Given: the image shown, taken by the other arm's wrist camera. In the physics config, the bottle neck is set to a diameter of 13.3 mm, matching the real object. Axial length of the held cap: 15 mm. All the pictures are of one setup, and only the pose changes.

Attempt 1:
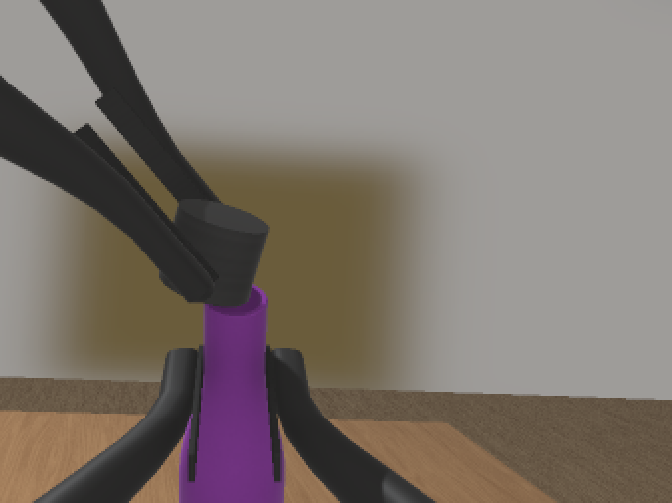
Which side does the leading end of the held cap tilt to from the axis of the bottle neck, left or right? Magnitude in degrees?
15.0° left

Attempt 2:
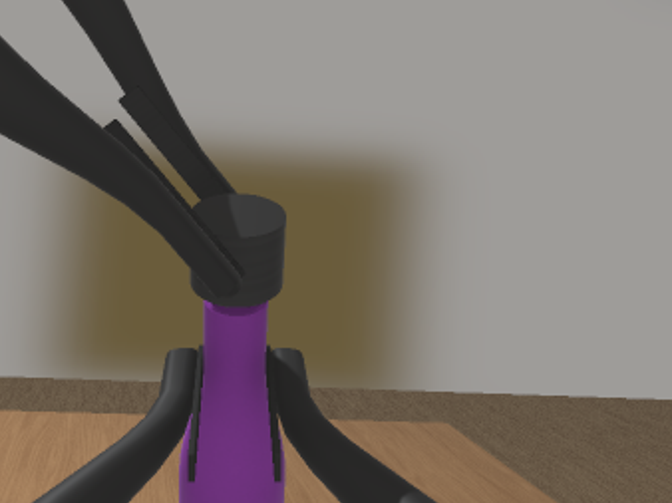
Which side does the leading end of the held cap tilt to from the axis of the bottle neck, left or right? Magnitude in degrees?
0.0°

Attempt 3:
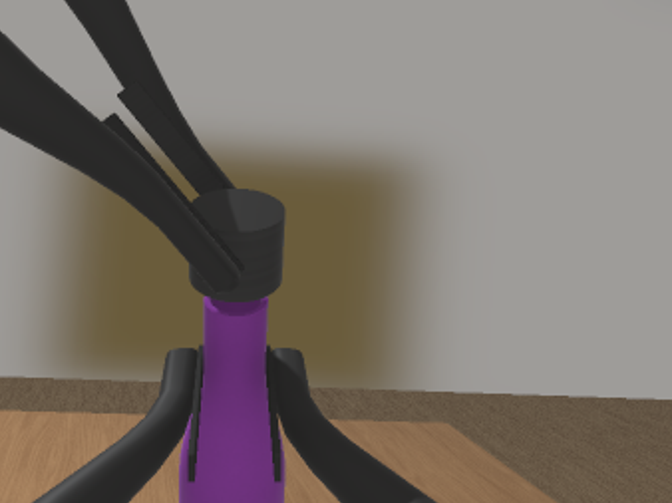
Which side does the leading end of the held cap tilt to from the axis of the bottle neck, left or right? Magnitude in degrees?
0.0°
